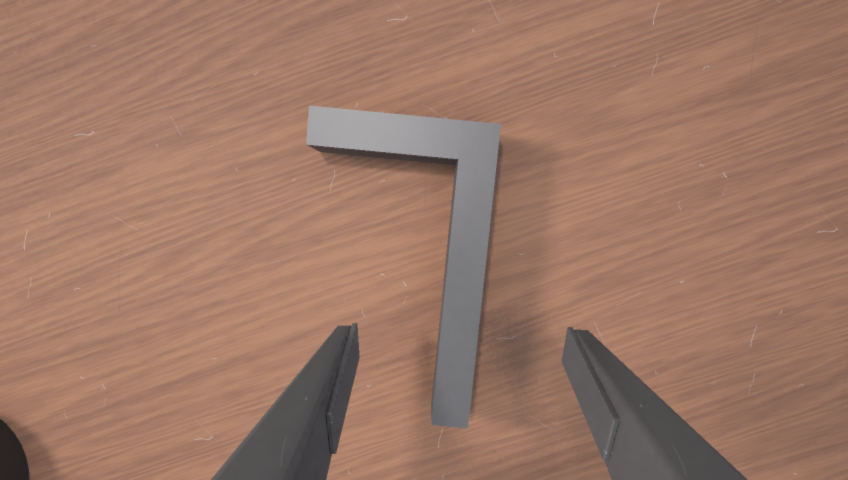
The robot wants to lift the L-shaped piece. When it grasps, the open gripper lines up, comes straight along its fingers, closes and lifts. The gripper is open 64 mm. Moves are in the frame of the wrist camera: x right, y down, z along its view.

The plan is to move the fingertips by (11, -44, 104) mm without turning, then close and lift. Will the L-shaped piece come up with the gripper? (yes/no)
yes

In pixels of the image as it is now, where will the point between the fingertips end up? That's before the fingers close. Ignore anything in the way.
(463, 219)
